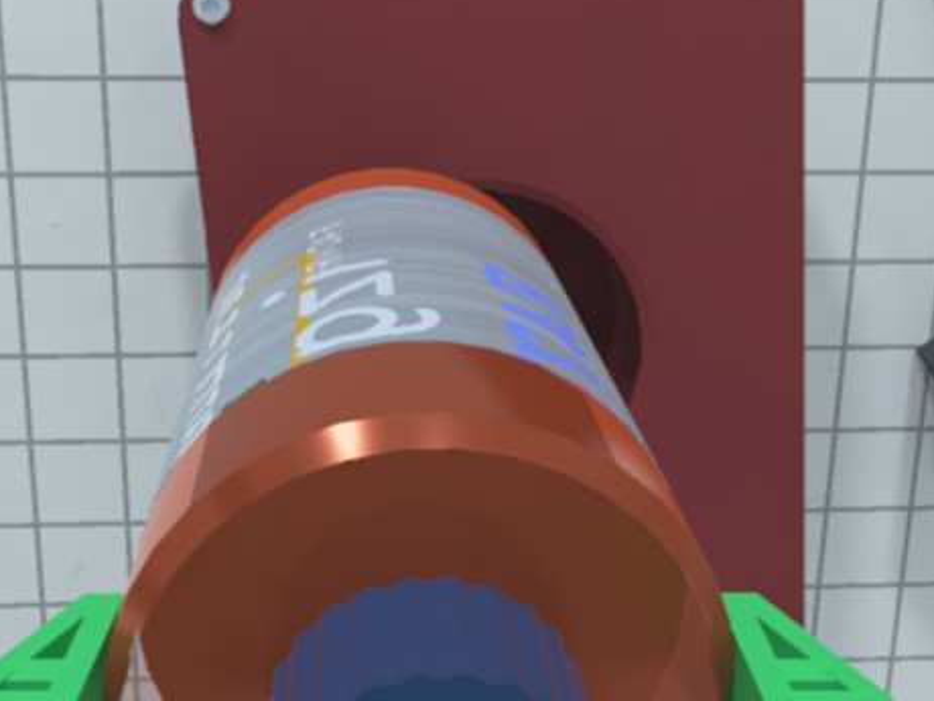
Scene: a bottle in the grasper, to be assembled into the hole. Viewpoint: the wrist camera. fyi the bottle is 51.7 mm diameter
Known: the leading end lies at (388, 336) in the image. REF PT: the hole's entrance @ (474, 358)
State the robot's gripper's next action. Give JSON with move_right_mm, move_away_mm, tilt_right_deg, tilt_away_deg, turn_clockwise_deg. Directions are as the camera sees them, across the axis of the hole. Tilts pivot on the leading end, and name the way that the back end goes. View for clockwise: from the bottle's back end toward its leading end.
{"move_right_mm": 12.4, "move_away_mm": 12.8, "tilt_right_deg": 0, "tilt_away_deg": -1, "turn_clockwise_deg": 0}
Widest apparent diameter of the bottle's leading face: 323 px
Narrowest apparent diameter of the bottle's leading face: 301 px
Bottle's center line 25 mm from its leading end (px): (395, 407)
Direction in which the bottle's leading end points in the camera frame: [-0.06, -0.26, 0.96]
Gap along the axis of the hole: 16 mm
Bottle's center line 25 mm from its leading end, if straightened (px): (395, 405)
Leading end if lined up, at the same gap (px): (485, 398)
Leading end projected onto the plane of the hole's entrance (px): (384, 301)
